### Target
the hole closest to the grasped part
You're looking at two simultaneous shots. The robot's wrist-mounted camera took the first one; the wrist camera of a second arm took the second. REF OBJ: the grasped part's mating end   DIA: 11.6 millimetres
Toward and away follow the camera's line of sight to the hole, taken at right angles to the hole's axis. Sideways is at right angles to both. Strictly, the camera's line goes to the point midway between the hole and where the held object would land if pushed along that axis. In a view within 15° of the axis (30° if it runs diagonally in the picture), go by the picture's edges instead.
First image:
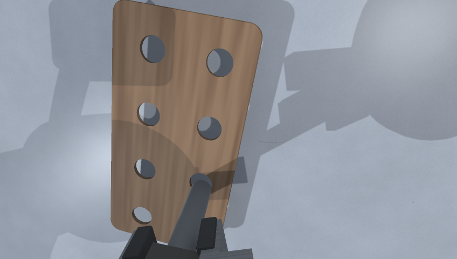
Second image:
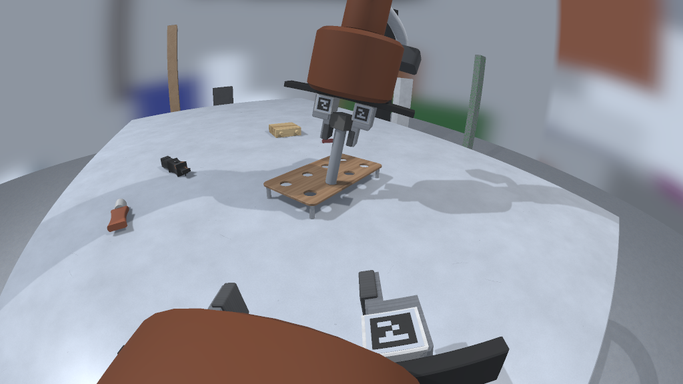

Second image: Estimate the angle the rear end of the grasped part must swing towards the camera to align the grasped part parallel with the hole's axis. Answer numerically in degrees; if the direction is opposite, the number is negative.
1
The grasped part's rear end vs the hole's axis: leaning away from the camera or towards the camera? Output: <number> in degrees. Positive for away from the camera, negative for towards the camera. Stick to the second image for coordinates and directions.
1
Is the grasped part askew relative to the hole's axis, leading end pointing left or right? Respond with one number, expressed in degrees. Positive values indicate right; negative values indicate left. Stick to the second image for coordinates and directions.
-8
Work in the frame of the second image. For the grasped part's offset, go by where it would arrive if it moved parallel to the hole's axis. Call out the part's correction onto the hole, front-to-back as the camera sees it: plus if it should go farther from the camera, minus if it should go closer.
+3.1 mm
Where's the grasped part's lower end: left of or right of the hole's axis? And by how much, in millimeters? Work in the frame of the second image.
Left, 0.8 mm
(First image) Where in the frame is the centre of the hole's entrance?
[200, 183]
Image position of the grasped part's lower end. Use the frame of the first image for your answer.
[201, 189]
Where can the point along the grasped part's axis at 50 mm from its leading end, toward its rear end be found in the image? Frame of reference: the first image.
[181, 249]
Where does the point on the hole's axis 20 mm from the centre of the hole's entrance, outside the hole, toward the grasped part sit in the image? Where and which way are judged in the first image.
[189, 204]
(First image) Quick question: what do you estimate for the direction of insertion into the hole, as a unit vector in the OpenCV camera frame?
[0.17, -0.33, 0.93]
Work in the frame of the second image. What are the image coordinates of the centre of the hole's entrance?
[331, 182]
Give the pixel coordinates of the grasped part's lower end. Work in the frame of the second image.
[330, 182]
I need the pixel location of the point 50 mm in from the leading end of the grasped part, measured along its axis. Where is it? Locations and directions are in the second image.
[339, 137]
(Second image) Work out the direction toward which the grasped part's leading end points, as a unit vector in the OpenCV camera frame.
[-0.19, 0.90, 0.40]
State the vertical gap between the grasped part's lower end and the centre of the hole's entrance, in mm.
1.0 mm
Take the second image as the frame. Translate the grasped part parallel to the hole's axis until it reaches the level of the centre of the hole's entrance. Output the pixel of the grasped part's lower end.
[330, 183]
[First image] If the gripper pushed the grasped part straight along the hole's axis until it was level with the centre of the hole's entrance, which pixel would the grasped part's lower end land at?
[201, 188]
